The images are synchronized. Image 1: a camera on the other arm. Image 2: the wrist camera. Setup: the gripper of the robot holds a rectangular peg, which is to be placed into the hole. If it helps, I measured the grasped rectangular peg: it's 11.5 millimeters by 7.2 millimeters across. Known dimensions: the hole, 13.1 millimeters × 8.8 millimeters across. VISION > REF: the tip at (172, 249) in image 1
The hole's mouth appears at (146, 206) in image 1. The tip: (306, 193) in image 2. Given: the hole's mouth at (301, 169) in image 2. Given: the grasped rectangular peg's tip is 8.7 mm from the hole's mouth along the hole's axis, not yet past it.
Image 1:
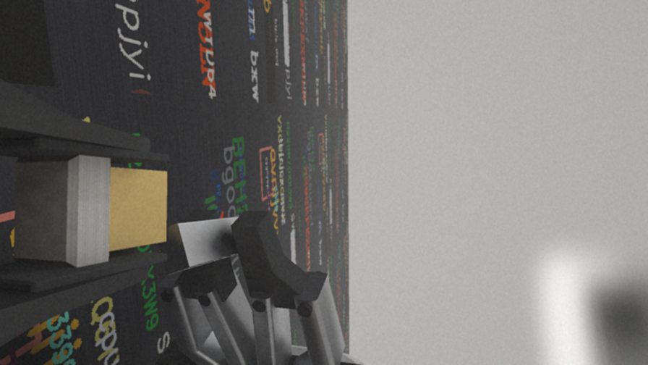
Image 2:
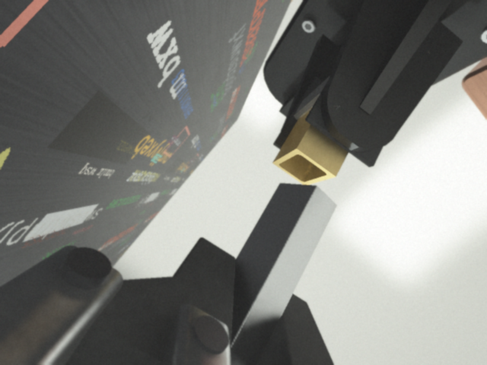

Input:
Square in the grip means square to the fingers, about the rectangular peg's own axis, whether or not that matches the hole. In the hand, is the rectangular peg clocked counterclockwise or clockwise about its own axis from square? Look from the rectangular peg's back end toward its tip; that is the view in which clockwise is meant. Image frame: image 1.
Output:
clockwise
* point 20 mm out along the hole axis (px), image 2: (262, 237)
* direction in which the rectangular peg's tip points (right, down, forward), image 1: [-0.30, -0.03, -0.95]
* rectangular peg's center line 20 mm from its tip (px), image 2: (259, 280)

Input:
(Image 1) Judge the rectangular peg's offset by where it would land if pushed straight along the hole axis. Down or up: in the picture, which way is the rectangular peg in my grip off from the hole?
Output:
down
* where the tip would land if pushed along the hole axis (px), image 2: (324, 160)
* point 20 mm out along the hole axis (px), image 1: (199, 203)

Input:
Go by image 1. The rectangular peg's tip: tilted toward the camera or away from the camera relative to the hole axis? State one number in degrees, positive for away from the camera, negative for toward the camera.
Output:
0
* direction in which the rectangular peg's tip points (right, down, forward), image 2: [0.51, -0.82, 0.26]
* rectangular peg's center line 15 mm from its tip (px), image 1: (207, 241)
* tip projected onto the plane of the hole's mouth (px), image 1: (146, 254)

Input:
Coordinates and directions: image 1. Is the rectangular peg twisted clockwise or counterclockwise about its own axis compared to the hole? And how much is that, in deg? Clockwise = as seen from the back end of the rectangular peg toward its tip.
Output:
clockwise, 19 deg

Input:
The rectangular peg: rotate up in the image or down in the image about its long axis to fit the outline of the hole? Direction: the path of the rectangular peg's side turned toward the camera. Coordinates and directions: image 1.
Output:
down
